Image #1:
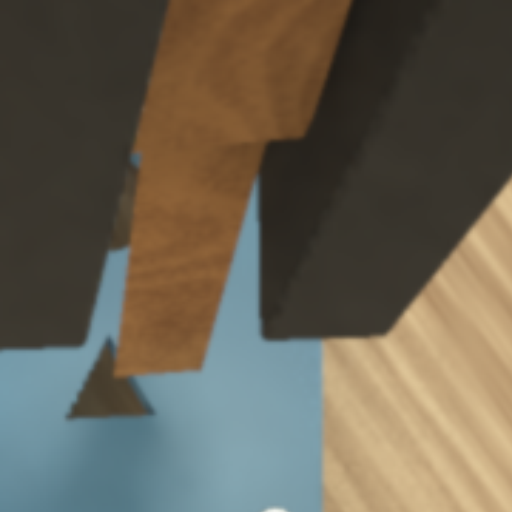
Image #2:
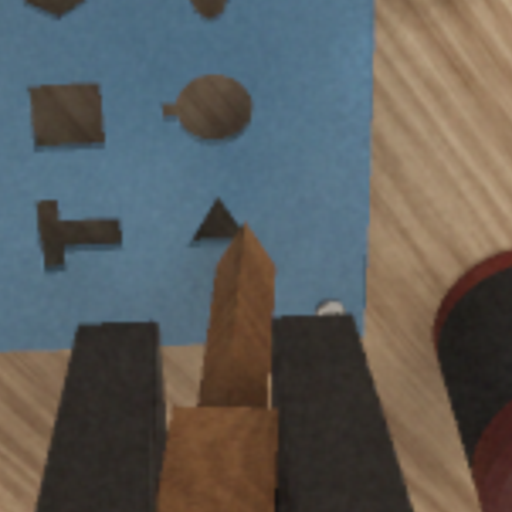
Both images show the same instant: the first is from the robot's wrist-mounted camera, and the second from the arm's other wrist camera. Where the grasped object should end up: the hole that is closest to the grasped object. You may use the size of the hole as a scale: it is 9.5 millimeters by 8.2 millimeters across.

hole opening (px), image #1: (109, 389)
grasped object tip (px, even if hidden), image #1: (156, 350)
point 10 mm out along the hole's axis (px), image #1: (125, 343)
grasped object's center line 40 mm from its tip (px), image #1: (212, 61)
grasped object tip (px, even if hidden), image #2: (245, 249)
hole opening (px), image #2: (219, 229)
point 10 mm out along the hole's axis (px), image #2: (221, 266)
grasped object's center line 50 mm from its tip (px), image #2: (221, 506)
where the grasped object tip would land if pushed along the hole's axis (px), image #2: (243, 224)
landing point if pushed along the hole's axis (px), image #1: (144, 381)
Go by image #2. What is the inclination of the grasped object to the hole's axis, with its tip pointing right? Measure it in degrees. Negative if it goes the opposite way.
+5.4
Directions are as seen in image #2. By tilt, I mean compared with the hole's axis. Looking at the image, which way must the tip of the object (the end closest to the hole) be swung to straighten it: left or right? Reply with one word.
left
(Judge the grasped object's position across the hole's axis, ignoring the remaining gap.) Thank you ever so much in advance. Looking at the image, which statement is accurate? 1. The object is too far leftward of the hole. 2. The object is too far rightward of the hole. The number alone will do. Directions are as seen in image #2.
2
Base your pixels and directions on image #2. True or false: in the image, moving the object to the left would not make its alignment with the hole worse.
True
